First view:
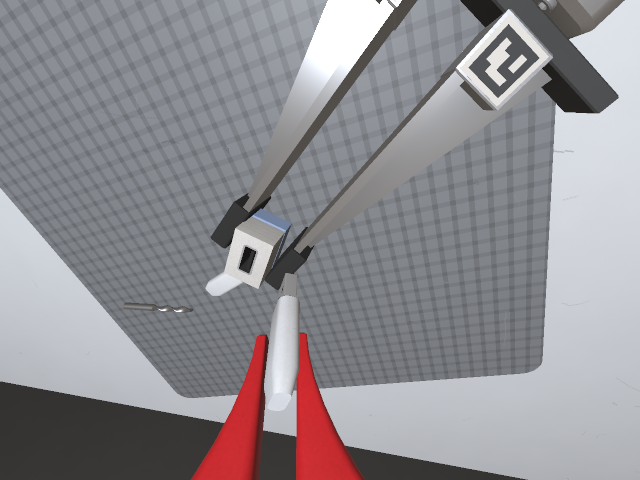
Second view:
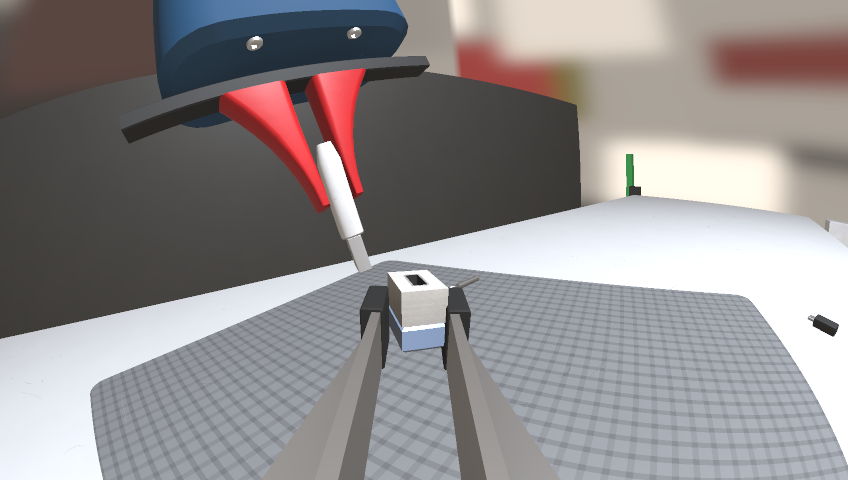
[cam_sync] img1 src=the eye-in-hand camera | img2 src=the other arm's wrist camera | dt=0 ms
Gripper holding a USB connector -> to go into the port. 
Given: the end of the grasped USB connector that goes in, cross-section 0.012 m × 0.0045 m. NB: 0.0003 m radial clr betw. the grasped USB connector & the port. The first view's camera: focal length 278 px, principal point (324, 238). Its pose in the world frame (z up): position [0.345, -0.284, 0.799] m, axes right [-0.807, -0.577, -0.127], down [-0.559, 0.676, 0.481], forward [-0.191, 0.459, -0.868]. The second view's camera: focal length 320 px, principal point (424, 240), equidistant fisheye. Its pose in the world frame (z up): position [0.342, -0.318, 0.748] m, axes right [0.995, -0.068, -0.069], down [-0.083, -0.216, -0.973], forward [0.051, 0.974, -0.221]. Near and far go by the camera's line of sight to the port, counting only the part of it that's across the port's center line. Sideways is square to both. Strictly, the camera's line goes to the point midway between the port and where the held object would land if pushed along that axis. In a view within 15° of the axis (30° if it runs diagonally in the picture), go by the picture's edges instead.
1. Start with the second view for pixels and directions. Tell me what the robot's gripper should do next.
Swing the USB connector's back end 17° right and 3° farther from the camera, pivoting on its tip. Shift the USB connector 18.5 mm right and 7.4 mm farther from the camera. Then slide it straight in.

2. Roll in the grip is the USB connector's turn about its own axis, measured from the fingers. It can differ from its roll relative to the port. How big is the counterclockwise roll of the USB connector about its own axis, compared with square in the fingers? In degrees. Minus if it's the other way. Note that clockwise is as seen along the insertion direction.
-20
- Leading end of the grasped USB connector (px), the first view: (287, 284)
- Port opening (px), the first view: (247, 260)
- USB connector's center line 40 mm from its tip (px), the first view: (280, 391)
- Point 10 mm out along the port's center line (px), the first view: (235, 273)
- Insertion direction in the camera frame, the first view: [0.22, -0.45, 0.87]
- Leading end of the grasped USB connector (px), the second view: (363, 267)
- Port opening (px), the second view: (415, 279)
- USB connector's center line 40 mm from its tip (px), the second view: (325, 152)
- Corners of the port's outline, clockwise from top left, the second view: (404, 275), (417, 274), (427, 284), (413, 285)
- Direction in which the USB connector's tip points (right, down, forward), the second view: [0.27, 0.93, 0.25]
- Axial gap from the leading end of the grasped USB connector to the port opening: 7.0 mm
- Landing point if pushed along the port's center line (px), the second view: (363, 286)
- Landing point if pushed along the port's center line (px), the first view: (293, 274)

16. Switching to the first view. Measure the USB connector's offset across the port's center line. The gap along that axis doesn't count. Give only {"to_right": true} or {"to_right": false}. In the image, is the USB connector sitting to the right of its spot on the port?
{"to_right": true}

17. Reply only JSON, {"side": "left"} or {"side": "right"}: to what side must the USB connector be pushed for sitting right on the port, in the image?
{"side": "left"}
